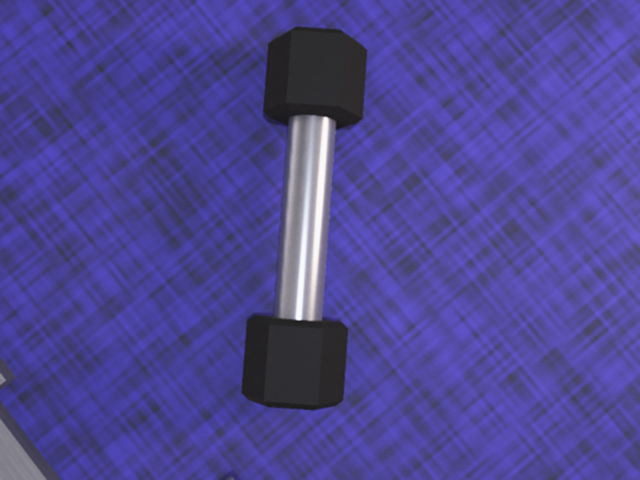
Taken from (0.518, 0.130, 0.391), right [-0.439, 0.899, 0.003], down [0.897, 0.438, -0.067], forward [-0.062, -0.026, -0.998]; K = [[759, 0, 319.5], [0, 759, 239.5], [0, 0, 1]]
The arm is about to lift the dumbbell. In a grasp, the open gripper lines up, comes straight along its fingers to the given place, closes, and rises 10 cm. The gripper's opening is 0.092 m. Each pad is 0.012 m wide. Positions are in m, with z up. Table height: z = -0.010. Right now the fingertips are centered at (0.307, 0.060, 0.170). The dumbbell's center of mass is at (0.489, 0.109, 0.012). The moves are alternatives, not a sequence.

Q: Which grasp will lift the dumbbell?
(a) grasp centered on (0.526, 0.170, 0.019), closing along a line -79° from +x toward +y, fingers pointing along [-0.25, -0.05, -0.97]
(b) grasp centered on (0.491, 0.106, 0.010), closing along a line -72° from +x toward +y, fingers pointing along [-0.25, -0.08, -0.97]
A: (b)

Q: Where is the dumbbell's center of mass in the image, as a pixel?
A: (305, 218)
